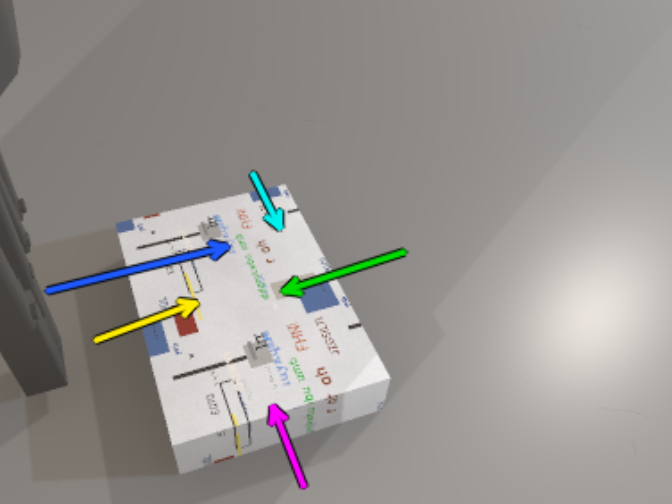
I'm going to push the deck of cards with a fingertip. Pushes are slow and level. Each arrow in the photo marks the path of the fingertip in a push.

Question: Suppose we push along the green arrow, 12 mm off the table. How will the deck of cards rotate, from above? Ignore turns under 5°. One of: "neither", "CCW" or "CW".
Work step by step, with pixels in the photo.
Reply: The push goes from [403, 252] to [284, 290].
In the photo, it goes mostly left.
The center of mass is at [239, 309].
The push's line passes through the center of mass.
Pushing left, through the center of mass, slides it with almost no turn.
Answer: neither
